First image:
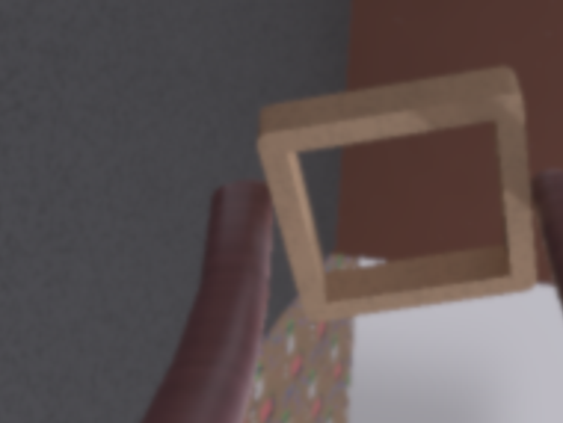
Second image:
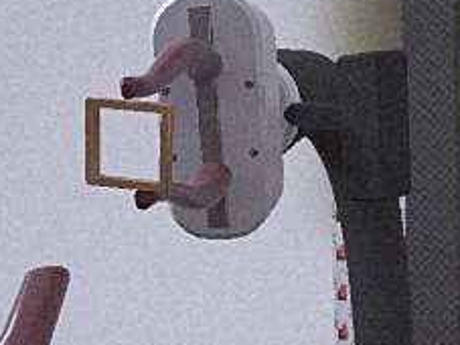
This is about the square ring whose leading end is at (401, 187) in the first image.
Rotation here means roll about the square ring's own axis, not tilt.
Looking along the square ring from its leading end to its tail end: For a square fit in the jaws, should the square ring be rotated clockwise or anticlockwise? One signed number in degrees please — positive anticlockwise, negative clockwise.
8.7
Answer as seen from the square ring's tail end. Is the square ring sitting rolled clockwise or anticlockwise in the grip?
Anticlockwise
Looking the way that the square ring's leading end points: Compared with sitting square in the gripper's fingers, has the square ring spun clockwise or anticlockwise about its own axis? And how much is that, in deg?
Anticlockwise, 8.7°
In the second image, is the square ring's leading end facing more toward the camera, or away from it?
Toward
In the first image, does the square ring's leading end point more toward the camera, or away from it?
Away
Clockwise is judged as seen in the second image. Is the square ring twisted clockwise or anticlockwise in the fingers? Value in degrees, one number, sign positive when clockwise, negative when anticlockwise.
8.7
